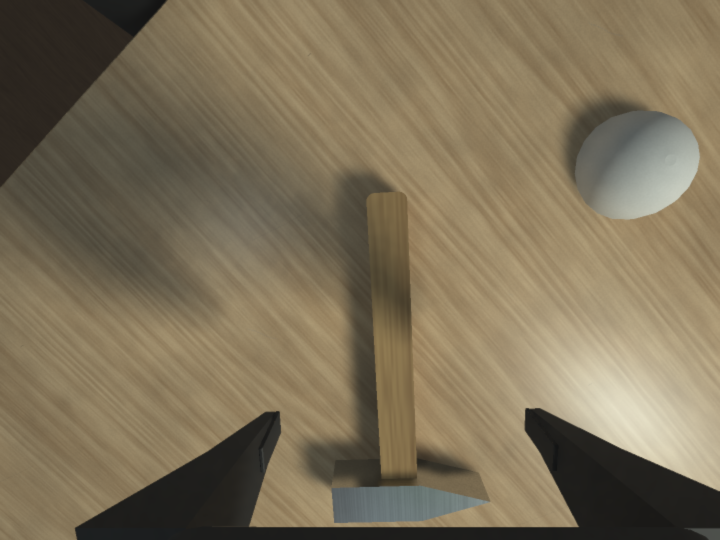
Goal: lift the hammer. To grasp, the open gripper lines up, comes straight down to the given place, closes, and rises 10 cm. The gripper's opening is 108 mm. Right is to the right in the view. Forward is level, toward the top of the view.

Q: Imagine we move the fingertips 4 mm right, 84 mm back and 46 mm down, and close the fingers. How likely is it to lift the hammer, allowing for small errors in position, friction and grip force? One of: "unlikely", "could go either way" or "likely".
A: unlikely

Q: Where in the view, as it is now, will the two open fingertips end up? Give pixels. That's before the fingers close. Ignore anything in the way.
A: [311, 503] and [489, 502]

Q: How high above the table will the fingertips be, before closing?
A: 10 mm
